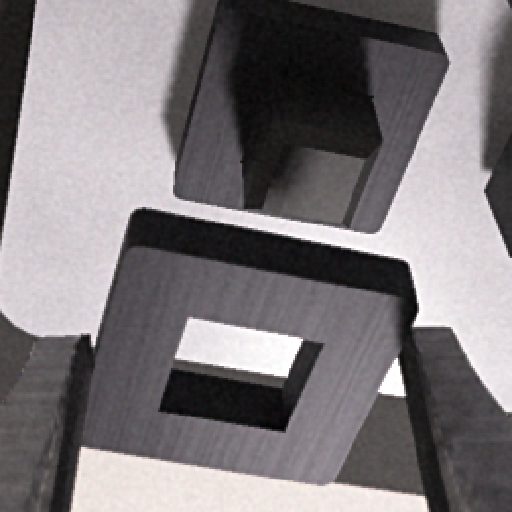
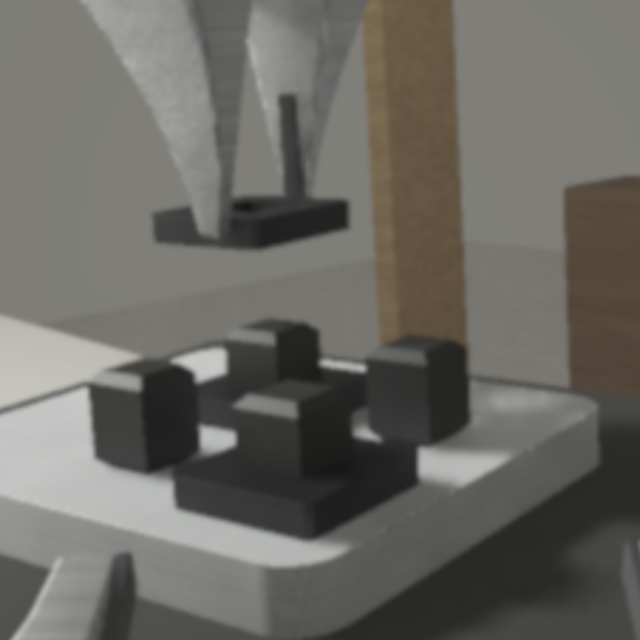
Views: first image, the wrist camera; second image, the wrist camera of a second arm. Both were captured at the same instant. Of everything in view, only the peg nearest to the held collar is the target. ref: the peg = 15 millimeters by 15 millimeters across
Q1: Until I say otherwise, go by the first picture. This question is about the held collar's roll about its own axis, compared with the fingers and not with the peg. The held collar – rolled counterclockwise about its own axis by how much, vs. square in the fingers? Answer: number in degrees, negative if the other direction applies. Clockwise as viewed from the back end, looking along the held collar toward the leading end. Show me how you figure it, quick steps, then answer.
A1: Across its leading end, its midline runs from (104, 309) to (366, 357)
Square in the fingers, that would run from (102, 337) to (373, 330)
So it's rolled about 17° clockwise
Answer: -17
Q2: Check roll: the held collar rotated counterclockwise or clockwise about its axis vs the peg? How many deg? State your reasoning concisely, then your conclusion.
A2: Across its leading end, its midline runs from (104, 309) to (366, 357)
Matched to the peg, that would run from (103, 311) to (367, 355)
So it's rolled about 1° clockwise
Answer: 1° clockwise
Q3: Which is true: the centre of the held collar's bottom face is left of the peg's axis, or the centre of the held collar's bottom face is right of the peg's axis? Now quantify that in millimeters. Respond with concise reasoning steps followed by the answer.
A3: Leading end at (238, 333), peg at (313, 184)
Gap along the axis ≈ 18.1 mm
Pushed straight on, it lands at (236, 235)
Its miss has a component of 80.6 px left
Scale that way ≈ 7.5 px/mm
Offset = 80.6 / 7.5 = 10.7 mm
Answer: 10.7 mm left
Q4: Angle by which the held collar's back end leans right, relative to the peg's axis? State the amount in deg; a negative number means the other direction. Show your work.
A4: Leading end at (238, 333)
10 mm back along its center line: (239, 400)
If it were straight, that would be at (239, 400)
The difference has a component of 0.0 px left
At about 9.03 px/mm, that's 0.0 / 9.03 = 0.0 mm
Its back end leans asin(0.0 / 10) = 0° that way
Answer: 0
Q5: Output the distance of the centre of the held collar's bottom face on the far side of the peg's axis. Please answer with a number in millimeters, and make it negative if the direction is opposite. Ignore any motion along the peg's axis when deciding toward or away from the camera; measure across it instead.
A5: 7.7
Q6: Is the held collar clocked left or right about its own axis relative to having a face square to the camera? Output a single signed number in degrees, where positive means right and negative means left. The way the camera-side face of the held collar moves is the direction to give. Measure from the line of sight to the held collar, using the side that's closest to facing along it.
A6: 16
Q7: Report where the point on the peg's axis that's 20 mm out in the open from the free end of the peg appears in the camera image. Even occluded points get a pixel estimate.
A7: (327, 291)
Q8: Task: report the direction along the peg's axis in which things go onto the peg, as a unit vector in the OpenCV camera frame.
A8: [-0.01, -0.53, 0.85]
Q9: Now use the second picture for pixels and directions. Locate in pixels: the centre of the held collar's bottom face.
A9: (253, 235)
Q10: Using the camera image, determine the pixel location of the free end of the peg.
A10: (271, 325)
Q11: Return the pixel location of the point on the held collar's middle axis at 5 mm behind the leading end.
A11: (251, 214)
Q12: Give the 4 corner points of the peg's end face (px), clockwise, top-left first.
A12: (235, 328), (268, 318), (306, 322), (273, 333)
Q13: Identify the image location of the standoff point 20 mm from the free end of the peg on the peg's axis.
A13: (265, 235)
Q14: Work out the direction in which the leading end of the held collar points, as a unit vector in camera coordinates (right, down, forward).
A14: [0.05, 0.99, 0.16]
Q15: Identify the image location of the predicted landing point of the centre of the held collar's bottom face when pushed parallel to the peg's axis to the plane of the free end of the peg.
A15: (258, 314)
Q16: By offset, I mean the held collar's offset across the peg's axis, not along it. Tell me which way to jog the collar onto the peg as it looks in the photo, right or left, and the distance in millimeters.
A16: Right, 2.7 millimeters
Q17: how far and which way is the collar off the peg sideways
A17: 2.7 mm left
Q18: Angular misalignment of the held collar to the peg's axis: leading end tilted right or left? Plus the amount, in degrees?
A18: 0°
